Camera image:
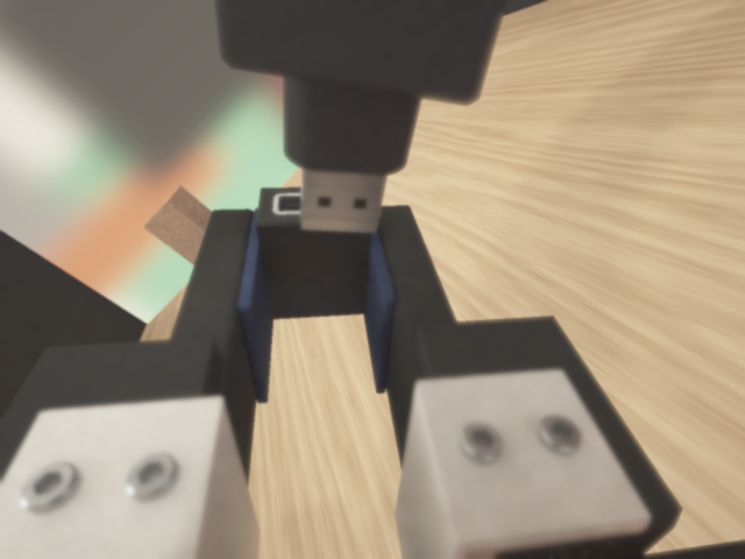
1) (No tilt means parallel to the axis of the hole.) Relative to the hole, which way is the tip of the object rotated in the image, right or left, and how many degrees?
Left, 5 degrees
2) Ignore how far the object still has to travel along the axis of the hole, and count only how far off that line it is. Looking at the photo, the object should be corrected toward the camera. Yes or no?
No
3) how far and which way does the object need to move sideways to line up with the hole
4.0 mm left
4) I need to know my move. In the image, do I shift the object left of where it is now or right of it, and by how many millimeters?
Left of it, 4.0 mm
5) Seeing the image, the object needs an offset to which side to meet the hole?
The left
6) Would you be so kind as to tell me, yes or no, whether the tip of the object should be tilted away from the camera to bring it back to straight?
No
